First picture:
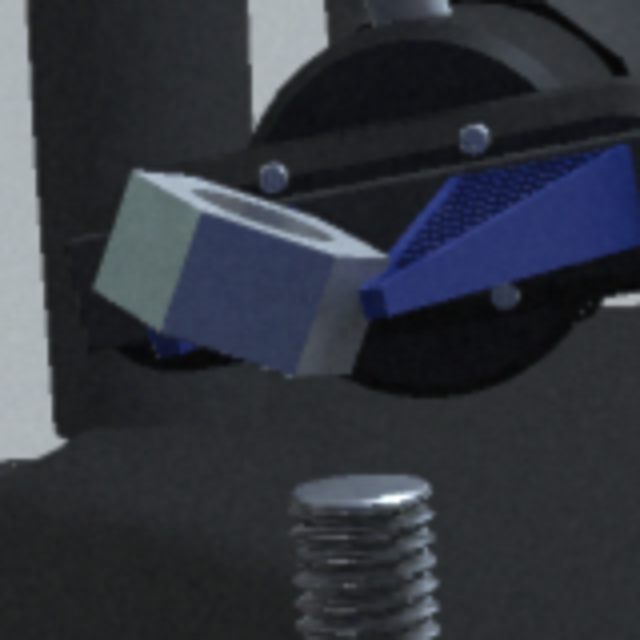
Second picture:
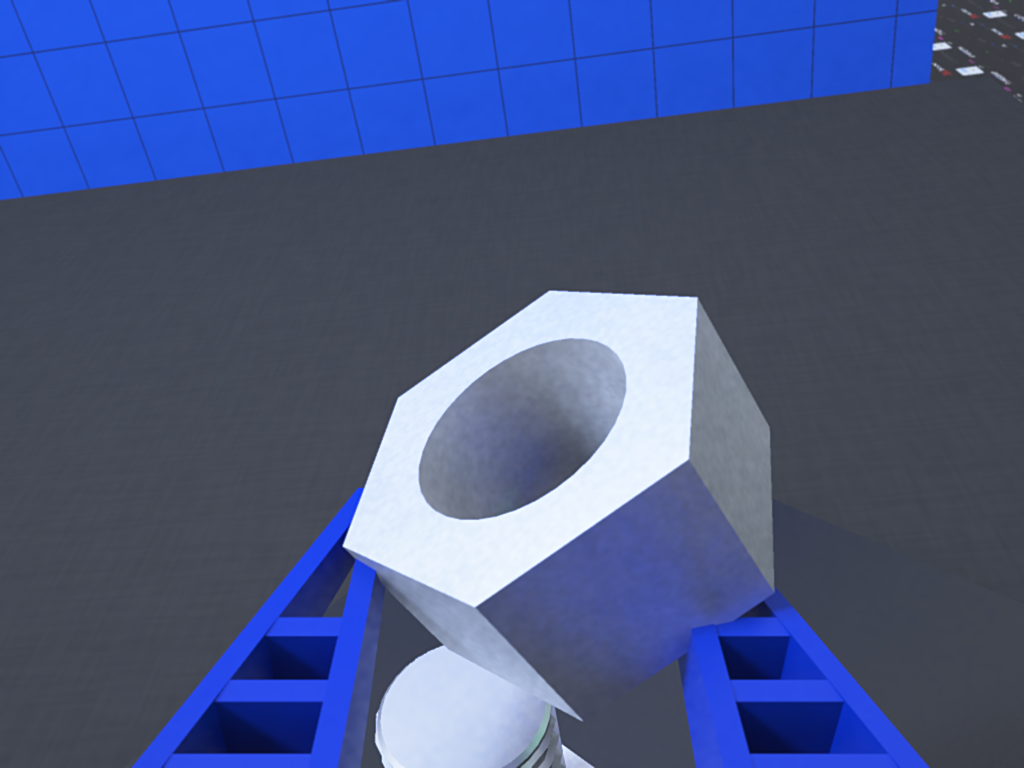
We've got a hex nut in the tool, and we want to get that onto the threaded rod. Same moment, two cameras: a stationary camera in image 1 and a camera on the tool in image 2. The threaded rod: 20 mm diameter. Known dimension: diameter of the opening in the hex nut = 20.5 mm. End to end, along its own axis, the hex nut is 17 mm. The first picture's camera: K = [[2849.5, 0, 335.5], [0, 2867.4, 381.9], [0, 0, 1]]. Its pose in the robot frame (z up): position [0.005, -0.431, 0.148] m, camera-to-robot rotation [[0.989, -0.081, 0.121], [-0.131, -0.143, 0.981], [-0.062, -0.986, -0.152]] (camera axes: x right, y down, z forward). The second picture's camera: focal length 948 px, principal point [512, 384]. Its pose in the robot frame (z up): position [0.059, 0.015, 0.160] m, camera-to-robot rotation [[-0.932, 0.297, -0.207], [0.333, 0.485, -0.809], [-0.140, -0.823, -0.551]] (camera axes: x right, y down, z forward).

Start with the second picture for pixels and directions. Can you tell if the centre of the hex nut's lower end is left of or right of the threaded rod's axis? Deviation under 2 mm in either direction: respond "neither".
right
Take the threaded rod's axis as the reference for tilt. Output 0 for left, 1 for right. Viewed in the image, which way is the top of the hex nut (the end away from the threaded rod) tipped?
0
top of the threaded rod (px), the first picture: [359, 487]
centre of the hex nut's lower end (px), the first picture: [222, 333]
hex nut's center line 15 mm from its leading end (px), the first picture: [257, 228]
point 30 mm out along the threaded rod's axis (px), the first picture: [345, 266]
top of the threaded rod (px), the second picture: [462, 706]
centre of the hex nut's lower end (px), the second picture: [608, 541]
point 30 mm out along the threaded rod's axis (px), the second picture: [407, 496]
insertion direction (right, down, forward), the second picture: [0.14, 0.82, 0.55]
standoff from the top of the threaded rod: 21.7 mm
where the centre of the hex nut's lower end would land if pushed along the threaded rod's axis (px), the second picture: [625, 689]
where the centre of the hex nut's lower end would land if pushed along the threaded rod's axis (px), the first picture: [232, 490]
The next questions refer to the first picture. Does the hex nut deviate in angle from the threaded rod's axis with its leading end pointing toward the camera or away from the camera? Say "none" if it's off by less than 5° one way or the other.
none
